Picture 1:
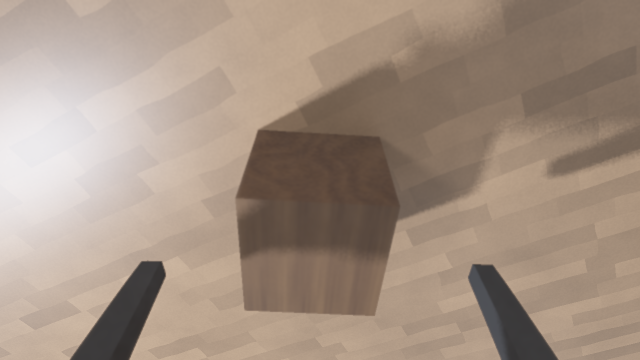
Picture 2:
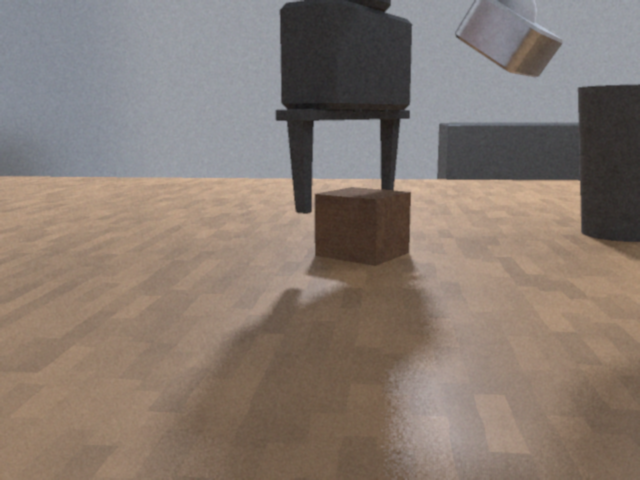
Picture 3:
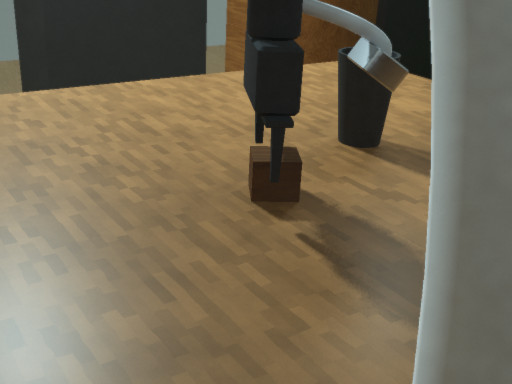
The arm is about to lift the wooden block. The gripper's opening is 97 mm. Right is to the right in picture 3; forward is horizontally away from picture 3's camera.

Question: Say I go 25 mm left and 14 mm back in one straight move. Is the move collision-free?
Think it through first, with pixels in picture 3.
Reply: Path of the gripper's tip: [265, 160] to [239, 165]
Height above the table: 33 mm to 33 mm
Nothing is in the way.
Answer: Yes
